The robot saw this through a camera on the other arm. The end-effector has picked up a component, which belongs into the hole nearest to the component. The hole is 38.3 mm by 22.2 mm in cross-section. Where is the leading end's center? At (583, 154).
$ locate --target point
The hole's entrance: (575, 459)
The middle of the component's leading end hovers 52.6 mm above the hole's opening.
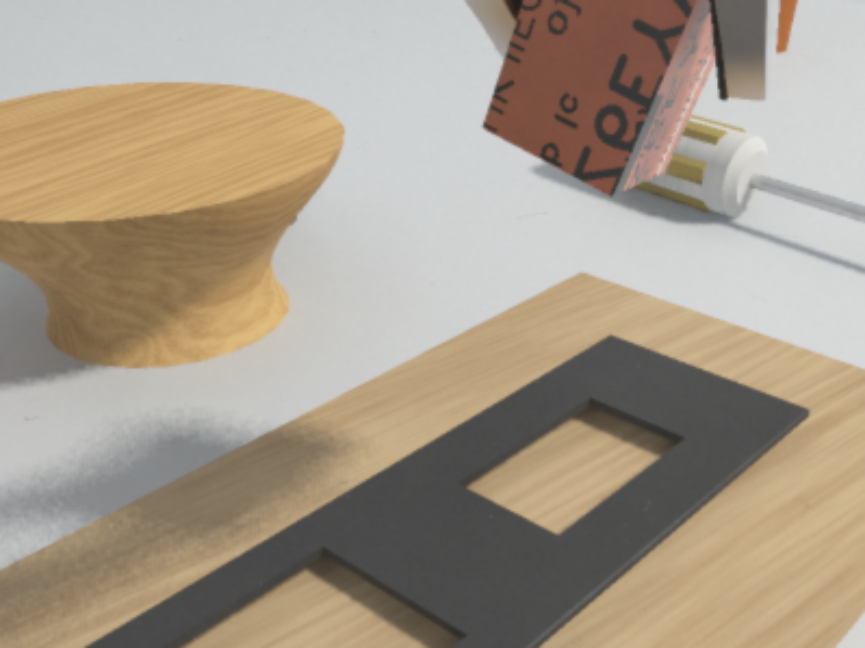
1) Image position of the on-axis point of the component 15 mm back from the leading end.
(634, 23)
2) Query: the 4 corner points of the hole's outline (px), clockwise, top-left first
(457, 483), (590, 397), (685, 437), (558, 534)
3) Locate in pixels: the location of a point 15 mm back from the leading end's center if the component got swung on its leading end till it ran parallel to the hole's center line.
(591, 14)
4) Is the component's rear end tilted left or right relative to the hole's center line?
right
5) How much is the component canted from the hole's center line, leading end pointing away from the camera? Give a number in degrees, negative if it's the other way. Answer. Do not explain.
-7
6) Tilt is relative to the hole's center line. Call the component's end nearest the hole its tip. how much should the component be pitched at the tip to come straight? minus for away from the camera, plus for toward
-7°
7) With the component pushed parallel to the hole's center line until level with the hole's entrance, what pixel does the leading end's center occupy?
(564, 489)
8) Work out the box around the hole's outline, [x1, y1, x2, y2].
[457, 397, 685, 534]
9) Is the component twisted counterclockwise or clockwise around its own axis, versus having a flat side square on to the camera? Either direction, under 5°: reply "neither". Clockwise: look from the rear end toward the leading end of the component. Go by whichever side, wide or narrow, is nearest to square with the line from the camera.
clockwise
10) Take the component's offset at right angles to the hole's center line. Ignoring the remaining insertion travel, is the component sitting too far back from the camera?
No.
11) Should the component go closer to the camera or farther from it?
Farther
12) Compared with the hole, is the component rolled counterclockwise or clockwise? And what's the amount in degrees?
counterclockwise, 19°
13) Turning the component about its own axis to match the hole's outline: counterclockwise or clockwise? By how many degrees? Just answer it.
clockwise, 19°
